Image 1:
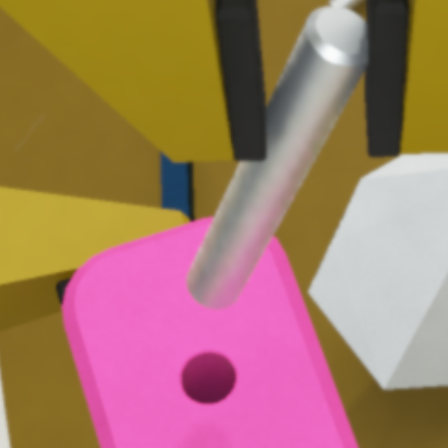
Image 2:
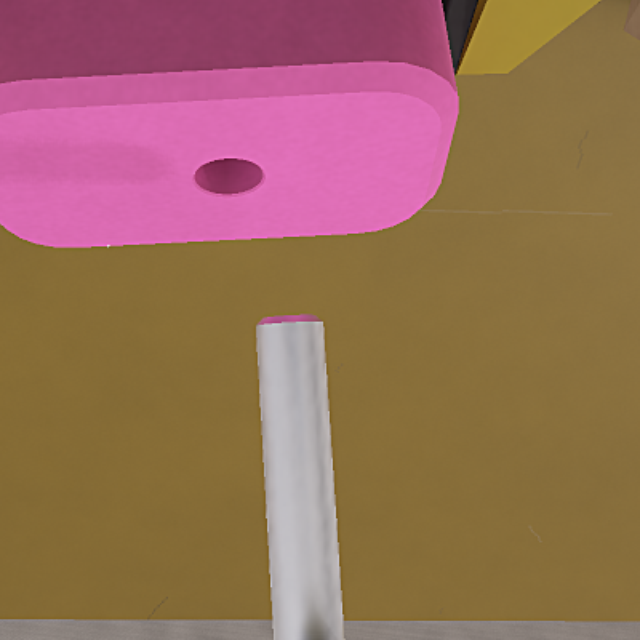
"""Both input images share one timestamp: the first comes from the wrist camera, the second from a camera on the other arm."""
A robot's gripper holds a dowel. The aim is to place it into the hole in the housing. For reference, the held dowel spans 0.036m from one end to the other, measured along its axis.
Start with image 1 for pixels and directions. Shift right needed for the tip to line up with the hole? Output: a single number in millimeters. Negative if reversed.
-2
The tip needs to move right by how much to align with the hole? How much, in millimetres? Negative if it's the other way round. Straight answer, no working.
-2
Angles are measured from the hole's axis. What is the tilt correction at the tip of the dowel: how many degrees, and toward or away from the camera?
2° away from the camera
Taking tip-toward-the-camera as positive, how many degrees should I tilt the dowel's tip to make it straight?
-2 degrees
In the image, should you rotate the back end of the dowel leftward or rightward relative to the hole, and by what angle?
Leftward, 21°
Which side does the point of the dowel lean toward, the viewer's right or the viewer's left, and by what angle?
The viewer's left, 21°
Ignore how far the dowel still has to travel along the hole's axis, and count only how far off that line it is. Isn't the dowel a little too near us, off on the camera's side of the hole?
No
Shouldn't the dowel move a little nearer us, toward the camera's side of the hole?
Yes
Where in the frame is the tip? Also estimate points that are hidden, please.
(212, 287)
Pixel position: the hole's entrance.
(208, 377)
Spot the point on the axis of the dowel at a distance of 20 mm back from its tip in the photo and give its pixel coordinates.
(275, 164)
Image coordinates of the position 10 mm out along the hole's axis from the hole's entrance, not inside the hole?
(198, 340)
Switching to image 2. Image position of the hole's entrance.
(228, 178)
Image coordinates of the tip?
(289, 316)
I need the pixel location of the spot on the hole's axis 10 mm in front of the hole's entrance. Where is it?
(233, 290)
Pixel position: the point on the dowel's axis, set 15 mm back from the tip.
(301, 515)
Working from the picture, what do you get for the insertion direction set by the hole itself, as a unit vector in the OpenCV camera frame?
[-0.03, -0.87, 0.49]
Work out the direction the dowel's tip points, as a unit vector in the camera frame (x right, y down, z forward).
[-0.05, -0.99, 0.15]
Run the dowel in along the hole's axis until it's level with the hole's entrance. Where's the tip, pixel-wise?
(280, 193)
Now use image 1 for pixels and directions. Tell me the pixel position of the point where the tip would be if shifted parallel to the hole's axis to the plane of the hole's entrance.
(222, 332)
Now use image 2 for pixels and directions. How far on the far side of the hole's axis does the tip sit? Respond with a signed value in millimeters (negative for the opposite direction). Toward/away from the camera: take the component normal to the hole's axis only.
3
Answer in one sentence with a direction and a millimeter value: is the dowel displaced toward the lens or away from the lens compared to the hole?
It is displaced 3 mm away from the lens.
